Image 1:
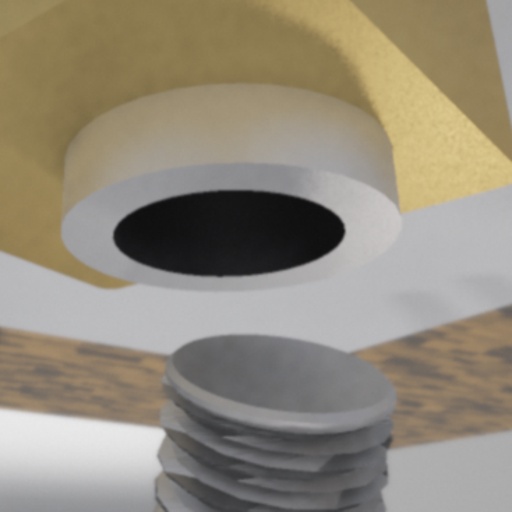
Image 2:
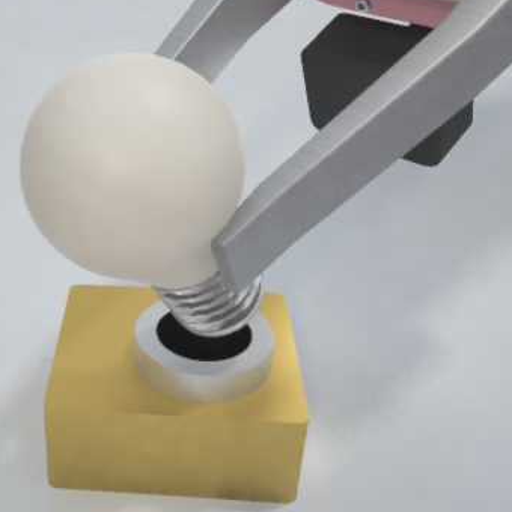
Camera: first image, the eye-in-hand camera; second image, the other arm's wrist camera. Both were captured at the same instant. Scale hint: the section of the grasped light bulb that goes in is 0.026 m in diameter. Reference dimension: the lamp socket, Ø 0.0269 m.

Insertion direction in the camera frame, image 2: [0.01, 0.87, 0.49]
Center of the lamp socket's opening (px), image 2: (203, 331)
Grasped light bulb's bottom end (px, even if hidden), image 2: (219, 296)
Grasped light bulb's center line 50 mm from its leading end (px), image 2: (142, 183)
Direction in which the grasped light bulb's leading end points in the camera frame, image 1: [0.07, -0.99, -0.16]
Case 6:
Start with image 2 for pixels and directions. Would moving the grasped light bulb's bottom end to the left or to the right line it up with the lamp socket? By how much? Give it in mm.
Left, 3.6 mm
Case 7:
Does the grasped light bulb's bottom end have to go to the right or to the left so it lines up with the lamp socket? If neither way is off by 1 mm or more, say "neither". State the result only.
Left
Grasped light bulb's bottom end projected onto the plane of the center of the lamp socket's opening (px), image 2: (216, 341)
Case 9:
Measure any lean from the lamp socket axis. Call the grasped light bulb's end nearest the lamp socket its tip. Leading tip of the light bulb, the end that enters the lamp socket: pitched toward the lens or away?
Away
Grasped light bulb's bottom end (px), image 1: (278, 368)
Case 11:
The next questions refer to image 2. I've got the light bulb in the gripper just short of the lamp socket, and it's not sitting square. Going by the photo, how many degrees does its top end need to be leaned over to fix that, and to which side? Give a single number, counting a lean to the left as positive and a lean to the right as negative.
-22°
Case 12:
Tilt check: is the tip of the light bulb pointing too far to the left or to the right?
right
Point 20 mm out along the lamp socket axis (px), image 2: (208, 271)
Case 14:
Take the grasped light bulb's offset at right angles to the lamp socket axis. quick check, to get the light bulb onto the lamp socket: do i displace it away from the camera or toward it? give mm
away from the camera, 4.0 mm
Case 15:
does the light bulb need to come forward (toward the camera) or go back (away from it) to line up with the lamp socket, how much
back, 4.0 mm
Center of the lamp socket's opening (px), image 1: (227, 238)
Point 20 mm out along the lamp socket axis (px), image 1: (233, 412)
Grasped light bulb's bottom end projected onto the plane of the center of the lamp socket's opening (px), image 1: (271, 242)
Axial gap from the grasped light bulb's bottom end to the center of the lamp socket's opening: 14.9 mm
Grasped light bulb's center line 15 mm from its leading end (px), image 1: (266, 495)
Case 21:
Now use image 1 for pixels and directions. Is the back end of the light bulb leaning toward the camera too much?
No
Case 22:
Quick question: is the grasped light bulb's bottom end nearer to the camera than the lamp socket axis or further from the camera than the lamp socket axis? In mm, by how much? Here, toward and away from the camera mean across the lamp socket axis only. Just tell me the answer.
Further, 1.8 mm
